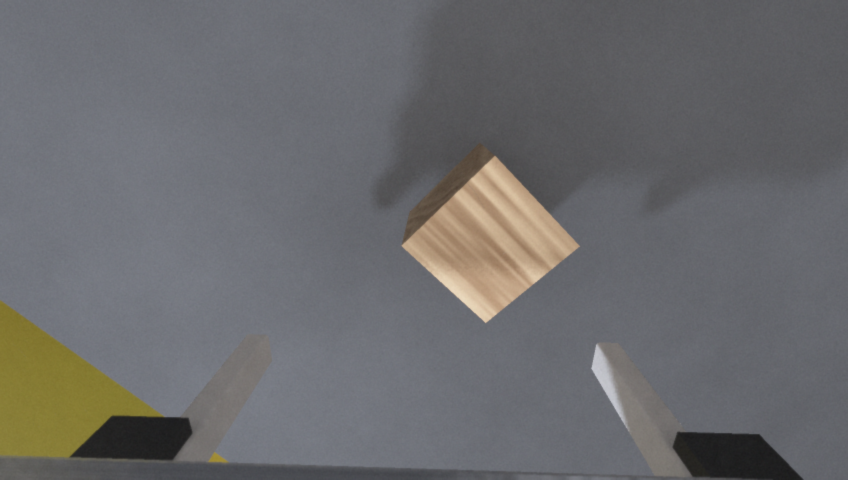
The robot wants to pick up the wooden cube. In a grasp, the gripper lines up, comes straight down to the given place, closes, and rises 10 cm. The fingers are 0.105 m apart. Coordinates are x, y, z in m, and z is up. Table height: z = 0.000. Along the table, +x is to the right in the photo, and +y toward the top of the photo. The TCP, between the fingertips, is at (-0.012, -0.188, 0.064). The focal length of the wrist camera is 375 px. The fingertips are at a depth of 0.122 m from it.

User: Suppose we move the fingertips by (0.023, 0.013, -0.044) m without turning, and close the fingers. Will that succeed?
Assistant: No.
